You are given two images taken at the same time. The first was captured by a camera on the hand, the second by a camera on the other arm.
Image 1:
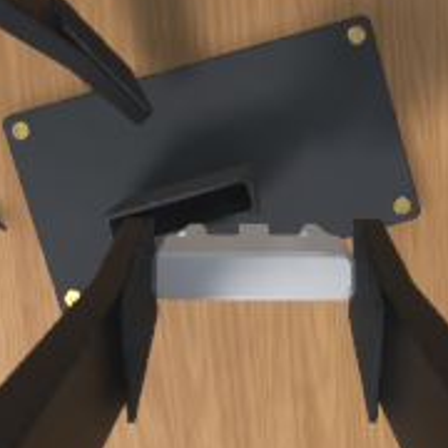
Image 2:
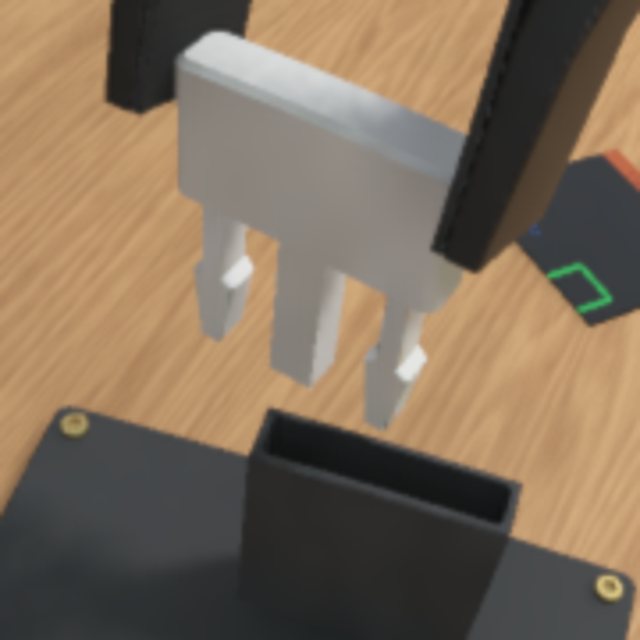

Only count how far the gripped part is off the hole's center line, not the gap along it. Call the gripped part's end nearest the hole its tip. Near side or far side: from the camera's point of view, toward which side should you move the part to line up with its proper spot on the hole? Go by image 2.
Near side
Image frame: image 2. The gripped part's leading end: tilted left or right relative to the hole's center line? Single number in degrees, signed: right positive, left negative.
0
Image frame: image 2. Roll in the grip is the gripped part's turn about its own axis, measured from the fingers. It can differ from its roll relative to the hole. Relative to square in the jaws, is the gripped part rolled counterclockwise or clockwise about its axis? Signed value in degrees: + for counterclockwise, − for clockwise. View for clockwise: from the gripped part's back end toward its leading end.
0
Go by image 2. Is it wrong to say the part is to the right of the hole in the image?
Yes
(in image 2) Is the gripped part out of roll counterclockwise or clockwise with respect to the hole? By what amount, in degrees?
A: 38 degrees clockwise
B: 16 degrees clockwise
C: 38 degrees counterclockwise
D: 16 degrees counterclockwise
B
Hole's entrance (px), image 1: (180, 214)
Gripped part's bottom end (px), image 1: (253, 237)
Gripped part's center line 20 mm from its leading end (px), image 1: (253, 250)
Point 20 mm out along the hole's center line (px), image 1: (173, 225)
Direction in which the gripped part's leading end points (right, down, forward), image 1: [-0.02, -0.11, 0.99]
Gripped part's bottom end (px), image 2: (301, 366)
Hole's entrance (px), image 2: (387, 468)
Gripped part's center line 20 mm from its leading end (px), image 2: (312, 270)
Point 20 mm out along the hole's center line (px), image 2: (408, 379)
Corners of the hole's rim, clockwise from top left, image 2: (274, 413), (513, 486), (503, 526), (259, 452)
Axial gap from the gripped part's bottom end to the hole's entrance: 4.8 mm
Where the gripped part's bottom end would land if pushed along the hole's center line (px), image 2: (298, 387)
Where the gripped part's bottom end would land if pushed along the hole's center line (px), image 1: (253, 234)
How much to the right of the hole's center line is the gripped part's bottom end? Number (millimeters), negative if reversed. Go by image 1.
18.5
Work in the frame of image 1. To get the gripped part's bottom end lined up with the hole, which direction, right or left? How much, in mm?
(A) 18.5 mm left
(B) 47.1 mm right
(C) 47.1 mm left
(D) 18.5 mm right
A
